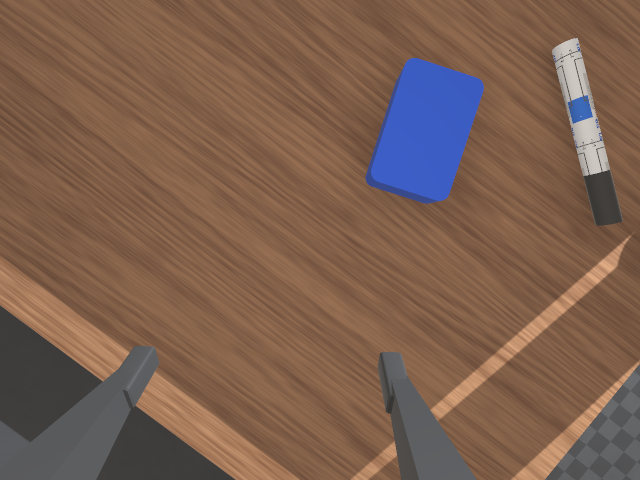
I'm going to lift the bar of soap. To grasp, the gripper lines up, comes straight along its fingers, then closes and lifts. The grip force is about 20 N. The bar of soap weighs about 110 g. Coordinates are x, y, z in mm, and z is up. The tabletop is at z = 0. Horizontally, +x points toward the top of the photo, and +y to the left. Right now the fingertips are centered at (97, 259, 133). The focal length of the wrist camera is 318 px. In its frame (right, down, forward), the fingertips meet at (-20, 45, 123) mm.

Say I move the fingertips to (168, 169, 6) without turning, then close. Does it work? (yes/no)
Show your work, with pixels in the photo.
Open fingertips: (354, 199) and (463, 202)
Their height above the table: 6 mm
Way in: clear.
The fingers overlap it by 10 mm from their tips.
They meet a corner or a slope.
That's too steep for friction to hold.
Answer: no
